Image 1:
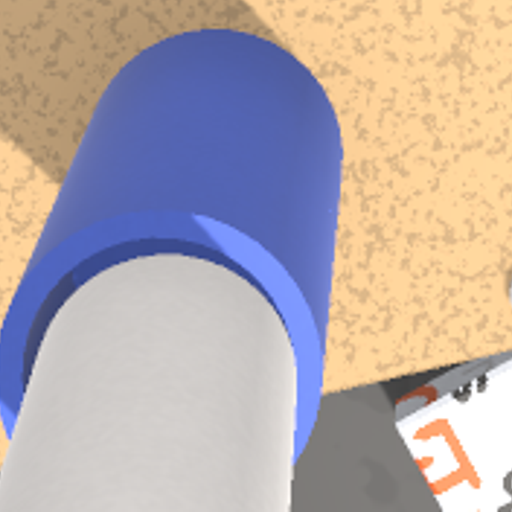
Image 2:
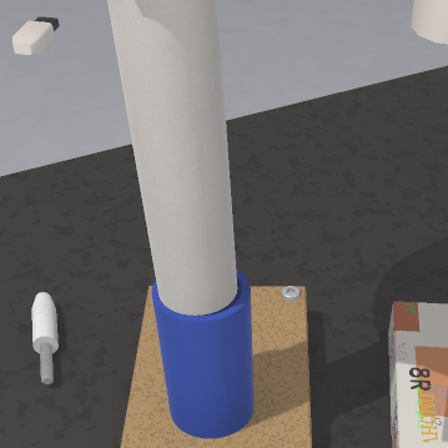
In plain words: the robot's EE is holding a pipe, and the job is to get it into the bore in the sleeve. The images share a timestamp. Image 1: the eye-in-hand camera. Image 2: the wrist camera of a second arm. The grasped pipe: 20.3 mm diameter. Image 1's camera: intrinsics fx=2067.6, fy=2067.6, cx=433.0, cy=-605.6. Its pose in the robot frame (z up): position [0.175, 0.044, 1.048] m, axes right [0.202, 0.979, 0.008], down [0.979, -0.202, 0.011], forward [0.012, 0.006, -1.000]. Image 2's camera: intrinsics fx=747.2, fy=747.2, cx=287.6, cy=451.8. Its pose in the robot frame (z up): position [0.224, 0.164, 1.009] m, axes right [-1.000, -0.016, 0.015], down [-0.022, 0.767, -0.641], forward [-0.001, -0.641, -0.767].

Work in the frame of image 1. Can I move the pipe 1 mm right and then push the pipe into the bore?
No. That move goes the wrong way. Move the pipe 1 mm left. Then guide it straight in.
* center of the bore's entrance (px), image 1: [158, 373]
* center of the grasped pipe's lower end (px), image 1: [165, 384]
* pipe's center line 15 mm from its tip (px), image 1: [146, 491]
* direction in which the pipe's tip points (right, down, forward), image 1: [-0.04, -0.02, 1.00]
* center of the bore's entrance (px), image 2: [201, 289]
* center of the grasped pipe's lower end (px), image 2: [198, 289]
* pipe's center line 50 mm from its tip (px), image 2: [174, 95]
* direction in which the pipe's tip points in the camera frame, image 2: [0.00, 0.62, 0.78]
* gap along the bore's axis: 0 mm
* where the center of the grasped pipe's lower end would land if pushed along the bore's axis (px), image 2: [198, 290]
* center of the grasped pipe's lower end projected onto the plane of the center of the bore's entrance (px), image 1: [166, 381]
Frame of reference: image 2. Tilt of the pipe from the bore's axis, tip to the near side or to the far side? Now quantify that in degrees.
far side, 1 deg
